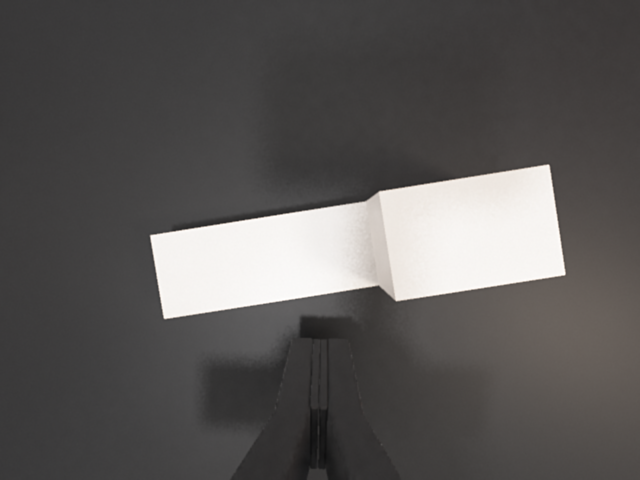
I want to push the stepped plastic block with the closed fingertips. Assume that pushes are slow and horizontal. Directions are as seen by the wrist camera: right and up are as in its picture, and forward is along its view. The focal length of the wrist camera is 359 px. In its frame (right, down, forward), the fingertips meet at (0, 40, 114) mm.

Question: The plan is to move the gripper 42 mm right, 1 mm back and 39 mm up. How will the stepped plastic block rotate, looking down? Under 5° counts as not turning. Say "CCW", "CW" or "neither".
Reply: CCW

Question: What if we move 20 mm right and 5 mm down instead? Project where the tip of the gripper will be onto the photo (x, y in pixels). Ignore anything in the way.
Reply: (384, 381)

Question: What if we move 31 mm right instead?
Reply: (417, 367)

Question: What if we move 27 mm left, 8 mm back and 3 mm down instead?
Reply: (228, 387)
